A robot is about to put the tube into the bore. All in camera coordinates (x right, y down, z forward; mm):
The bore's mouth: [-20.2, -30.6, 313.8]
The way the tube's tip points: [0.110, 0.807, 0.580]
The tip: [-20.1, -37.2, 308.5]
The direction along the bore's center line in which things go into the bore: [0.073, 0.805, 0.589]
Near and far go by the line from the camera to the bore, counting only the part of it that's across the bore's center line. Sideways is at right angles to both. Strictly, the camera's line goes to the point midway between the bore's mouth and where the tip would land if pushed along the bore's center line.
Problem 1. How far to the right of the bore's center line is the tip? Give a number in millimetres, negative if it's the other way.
1

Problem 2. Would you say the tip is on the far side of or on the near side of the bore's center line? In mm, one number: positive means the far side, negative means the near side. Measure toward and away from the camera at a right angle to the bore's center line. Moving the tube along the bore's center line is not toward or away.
0

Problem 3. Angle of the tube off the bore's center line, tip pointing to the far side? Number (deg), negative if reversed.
-1

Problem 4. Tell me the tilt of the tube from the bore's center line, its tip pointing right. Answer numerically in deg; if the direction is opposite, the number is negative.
2
